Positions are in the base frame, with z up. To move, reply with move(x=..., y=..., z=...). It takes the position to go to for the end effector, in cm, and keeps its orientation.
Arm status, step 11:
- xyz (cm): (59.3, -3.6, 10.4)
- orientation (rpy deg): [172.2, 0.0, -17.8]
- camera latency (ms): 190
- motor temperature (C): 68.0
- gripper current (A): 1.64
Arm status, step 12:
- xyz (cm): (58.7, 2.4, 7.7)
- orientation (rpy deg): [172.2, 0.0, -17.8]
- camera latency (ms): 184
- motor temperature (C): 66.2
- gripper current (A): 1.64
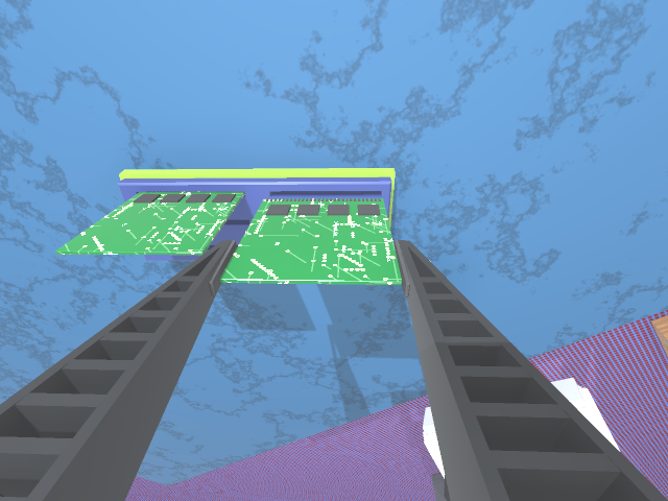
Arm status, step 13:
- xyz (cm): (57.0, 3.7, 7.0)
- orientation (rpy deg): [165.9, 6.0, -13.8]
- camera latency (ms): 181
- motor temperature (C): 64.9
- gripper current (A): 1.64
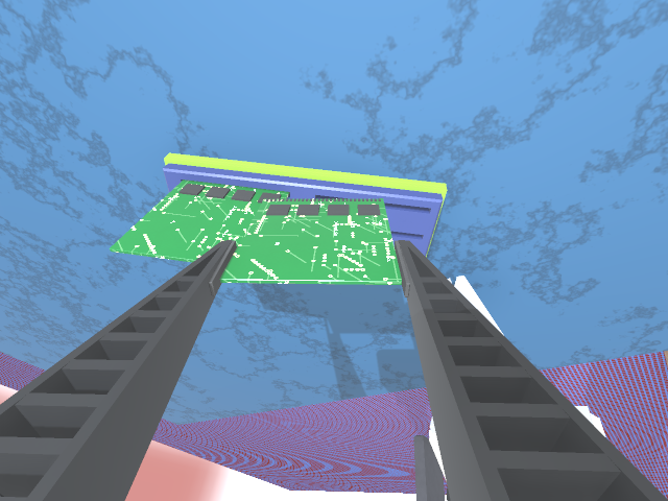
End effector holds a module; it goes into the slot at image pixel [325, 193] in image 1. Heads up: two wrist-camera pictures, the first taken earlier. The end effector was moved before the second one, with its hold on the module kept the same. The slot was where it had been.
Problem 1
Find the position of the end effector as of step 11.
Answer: (59.3, -3.6, 10.4)
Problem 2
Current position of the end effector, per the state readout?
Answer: (57.0, 3.7, 7.0)
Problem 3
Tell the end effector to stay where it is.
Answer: move(x=57.0, y=3.7, z=7.0)
